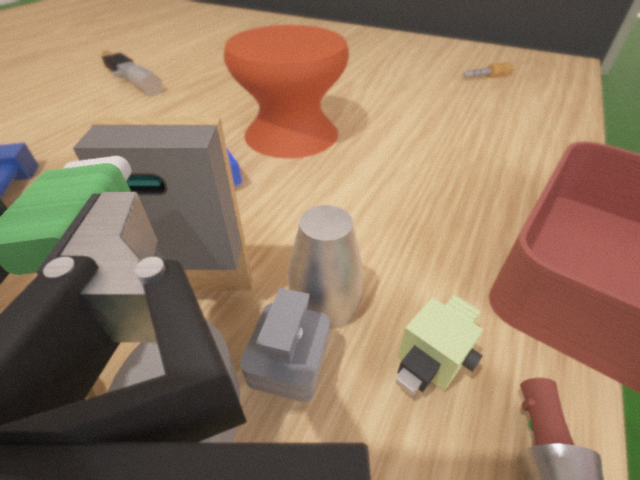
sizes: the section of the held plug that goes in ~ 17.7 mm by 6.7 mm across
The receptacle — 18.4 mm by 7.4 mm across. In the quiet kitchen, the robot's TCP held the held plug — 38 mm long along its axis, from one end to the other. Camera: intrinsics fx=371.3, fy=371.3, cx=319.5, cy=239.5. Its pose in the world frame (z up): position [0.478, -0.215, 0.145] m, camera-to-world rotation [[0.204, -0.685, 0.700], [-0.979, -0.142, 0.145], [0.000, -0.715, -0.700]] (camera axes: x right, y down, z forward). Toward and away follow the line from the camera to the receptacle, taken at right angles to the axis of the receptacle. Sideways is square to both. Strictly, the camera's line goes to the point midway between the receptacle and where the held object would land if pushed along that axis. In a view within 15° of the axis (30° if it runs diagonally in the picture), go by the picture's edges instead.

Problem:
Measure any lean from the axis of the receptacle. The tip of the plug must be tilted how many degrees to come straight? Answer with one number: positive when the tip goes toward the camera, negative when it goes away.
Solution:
+8°
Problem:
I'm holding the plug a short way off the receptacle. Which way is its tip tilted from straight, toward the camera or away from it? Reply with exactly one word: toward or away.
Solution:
away
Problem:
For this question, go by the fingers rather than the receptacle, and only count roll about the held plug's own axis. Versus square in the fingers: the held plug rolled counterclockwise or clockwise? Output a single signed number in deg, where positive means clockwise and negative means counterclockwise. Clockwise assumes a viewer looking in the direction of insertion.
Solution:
-5
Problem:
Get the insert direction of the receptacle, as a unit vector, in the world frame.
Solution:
[0.98, 0.20, 0.00]
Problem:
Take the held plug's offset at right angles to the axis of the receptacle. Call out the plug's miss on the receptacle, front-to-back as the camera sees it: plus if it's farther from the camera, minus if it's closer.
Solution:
-5.4 mm
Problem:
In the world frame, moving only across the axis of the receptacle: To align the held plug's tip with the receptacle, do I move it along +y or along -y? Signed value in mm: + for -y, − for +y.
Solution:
4.0
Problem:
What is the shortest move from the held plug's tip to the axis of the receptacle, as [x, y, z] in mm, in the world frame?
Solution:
[0.8, -4.0, -11.1]
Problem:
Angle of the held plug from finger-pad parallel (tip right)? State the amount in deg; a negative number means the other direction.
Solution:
-6
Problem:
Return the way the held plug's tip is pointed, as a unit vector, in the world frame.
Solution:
[0.95, 0.30, -0.09]
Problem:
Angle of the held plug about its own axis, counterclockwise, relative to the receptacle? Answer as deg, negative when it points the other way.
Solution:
5
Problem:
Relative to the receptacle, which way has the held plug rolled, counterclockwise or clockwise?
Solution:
Counterclockwise
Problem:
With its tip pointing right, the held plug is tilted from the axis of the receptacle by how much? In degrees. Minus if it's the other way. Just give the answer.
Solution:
-1
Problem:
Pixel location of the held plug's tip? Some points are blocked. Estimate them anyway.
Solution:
[99, 169]
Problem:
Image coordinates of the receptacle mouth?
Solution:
[136, 184]
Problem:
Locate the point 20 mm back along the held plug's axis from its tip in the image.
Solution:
[70, 208]
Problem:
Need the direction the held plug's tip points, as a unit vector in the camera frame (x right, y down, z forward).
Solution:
[-0.10, -0.63, 0.77]
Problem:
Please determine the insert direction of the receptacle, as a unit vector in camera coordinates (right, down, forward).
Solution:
[0.00, -0.70, 0.71]
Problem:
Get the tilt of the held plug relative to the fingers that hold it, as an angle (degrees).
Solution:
8
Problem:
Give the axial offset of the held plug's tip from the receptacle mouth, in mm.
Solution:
7.9
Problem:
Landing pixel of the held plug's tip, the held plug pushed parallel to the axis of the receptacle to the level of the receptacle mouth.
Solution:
[110, 154]
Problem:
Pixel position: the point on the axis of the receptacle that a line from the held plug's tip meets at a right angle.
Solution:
[127, 199]
